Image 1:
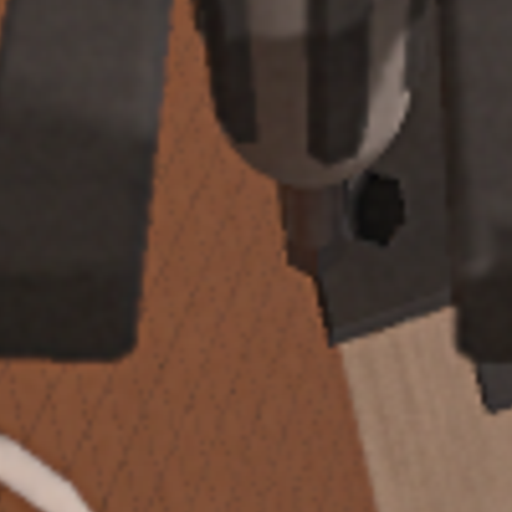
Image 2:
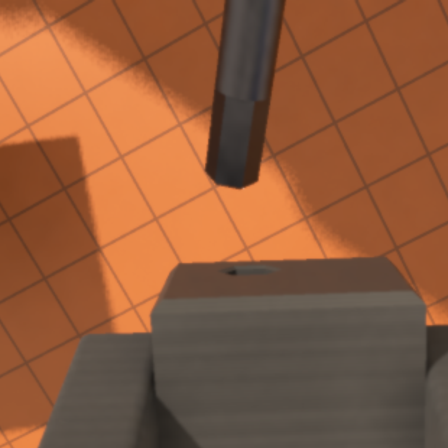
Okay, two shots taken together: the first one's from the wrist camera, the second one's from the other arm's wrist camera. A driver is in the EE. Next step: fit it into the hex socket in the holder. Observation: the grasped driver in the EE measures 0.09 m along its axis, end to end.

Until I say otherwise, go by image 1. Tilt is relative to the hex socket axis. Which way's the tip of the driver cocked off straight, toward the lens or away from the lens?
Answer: Away

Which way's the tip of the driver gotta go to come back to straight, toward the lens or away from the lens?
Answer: Toward

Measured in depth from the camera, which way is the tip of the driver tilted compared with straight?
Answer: Away from the camera

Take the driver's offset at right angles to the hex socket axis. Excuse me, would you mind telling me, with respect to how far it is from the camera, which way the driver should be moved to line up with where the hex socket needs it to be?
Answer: Nearer the camera

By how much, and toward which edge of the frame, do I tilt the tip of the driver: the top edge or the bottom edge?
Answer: 14° toward the top edge

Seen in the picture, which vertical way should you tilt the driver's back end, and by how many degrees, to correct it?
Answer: Down, 14°

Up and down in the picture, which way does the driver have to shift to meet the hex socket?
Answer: Up

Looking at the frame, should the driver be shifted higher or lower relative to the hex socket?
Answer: Higher
